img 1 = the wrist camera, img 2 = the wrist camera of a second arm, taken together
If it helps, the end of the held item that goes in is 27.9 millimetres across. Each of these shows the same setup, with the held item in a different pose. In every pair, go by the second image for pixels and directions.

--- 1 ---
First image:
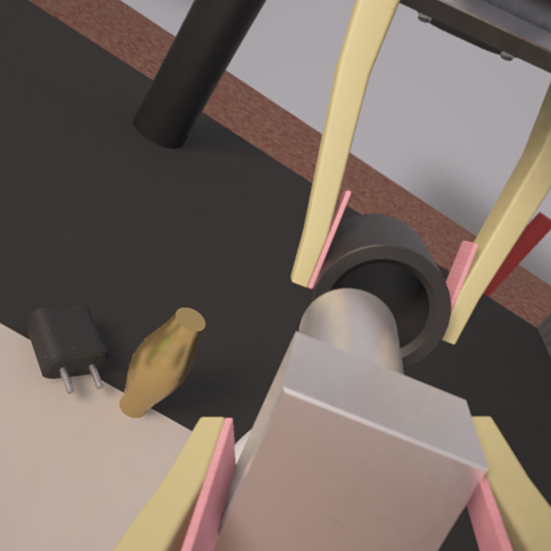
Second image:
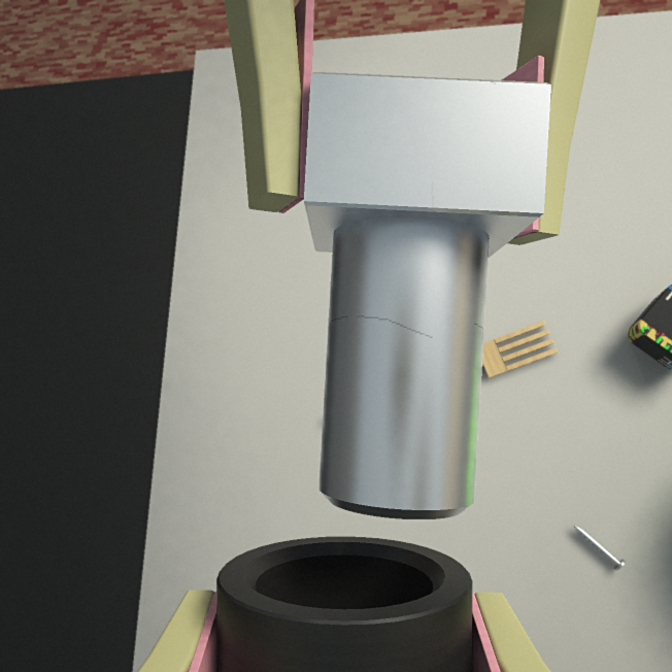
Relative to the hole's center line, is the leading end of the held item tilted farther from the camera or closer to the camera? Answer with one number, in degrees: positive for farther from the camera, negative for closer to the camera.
-0.8
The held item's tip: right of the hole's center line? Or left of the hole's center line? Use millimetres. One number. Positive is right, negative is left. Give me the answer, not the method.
9.0
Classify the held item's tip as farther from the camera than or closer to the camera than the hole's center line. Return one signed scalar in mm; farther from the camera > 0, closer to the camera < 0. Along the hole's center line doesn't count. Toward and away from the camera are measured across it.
5.4
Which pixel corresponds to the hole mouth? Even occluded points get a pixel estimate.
(343, 570)
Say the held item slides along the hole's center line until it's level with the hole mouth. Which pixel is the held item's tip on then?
(394, 561)

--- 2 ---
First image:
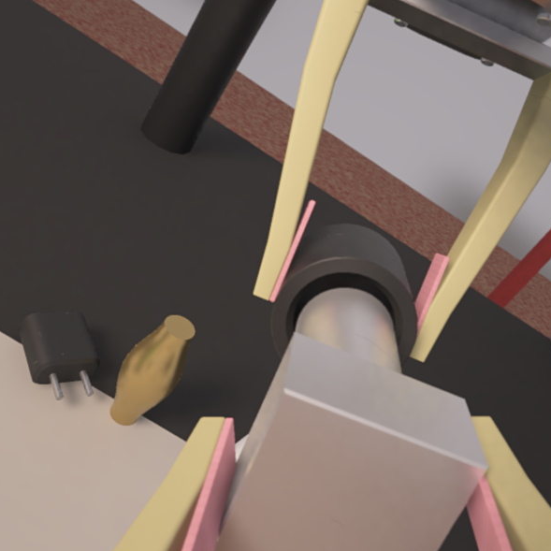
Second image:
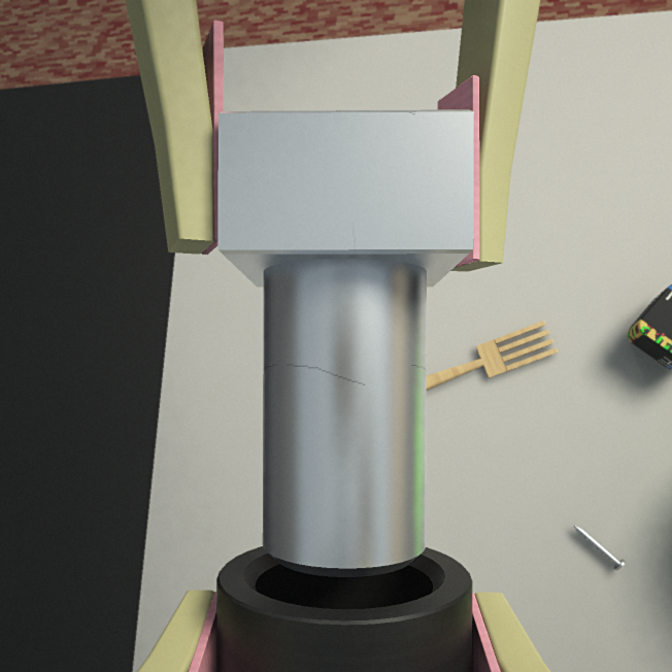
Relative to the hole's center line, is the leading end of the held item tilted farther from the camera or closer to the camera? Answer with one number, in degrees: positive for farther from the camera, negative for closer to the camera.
-0.2
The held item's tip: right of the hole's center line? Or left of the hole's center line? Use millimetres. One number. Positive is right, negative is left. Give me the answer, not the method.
0.0
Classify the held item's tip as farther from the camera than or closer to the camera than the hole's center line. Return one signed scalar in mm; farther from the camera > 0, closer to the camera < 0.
-0.5
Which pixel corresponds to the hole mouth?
(343, 570)
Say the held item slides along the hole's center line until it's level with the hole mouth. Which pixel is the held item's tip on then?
(343, 571)

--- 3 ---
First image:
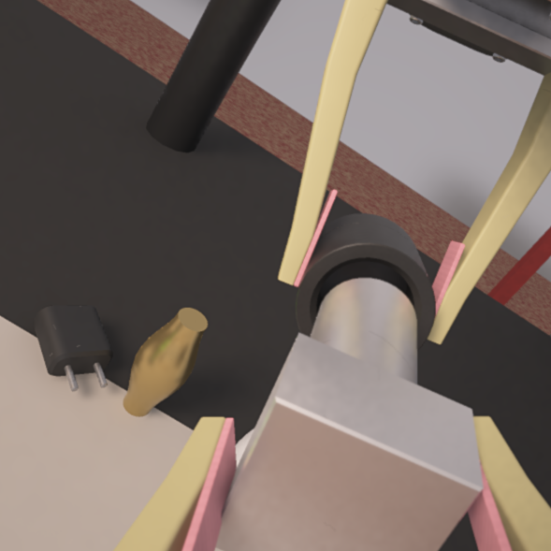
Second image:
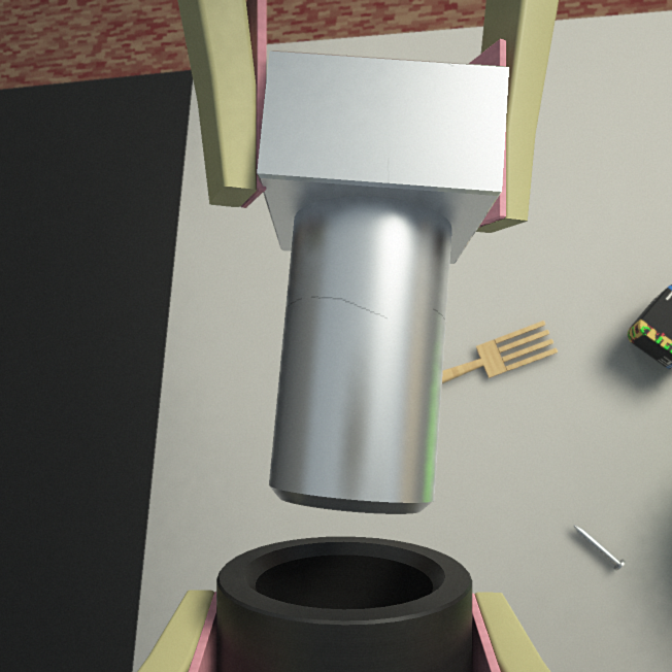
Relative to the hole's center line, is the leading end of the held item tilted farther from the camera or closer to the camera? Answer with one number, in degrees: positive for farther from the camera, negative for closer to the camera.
-6.8
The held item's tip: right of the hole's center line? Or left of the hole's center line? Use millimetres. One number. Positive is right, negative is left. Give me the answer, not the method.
1.0
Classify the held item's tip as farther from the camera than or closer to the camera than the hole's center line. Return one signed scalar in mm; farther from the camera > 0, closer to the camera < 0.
-2.5
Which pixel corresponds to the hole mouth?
(343, 570)
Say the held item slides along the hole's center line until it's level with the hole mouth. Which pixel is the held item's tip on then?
(349, 575)

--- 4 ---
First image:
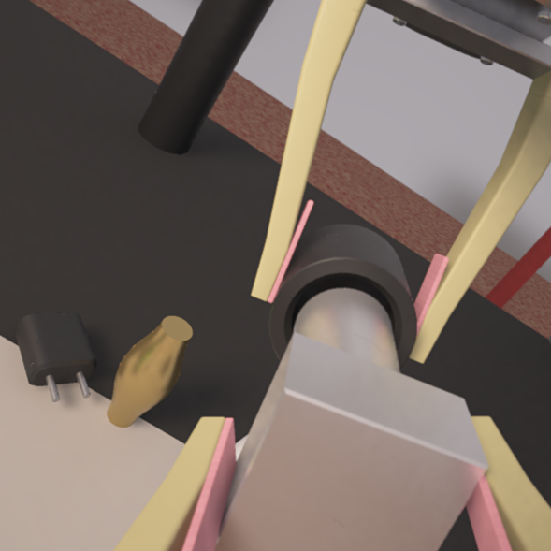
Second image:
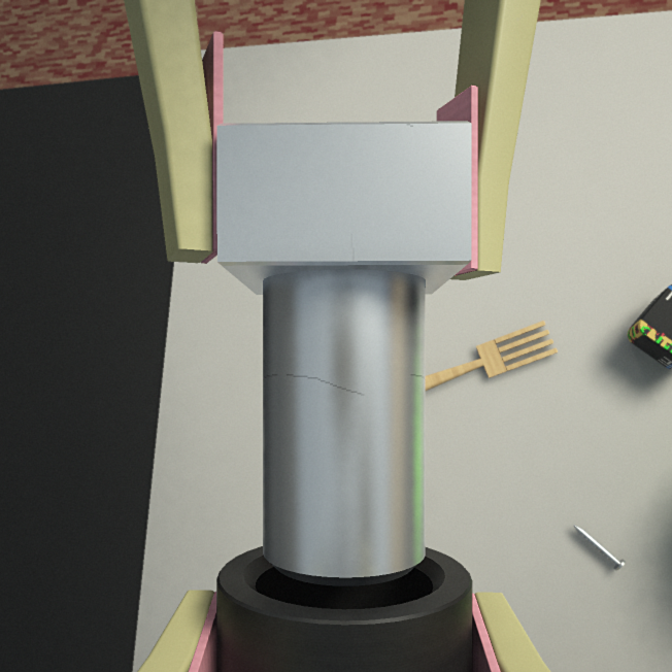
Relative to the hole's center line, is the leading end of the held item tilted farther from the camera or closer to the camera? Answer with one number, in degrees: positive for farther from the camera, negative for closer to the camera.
0.0
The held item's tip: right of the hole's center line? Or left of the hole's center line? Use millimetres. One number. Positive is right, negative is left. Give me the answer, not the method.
0.0
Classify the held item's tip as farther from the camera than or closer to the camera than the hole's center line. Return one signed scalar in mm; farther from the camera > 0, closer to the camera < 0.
0.0
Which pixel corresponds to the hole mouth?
(343, 570)
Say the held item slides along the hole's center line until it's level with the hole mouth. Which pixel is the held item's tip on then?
(343, 570)

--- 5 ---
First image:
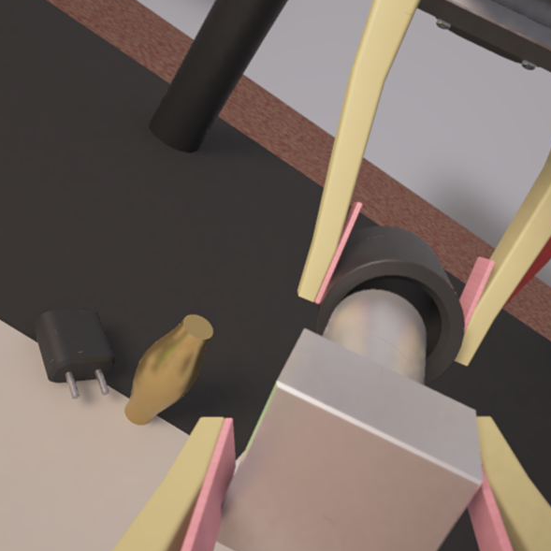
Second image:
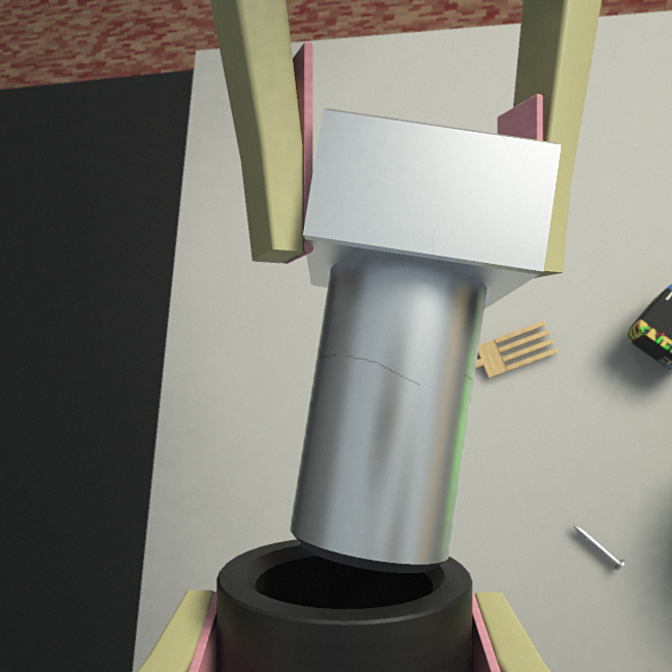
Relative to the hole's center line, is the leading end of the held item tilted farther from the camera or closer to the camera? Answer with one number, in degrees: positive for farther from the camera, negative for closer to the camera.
-3.9
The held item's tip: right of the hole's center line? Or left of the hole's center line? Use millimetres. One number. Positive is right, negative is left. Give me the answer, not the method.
4.0
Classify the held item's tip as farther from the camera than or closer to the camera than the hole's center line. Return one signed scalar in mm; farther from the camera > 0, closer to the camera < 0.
1.1
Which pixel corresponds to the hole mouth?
(343, 570)
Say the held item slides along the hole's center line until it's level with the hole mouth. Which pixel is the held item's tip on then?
(366, 568)
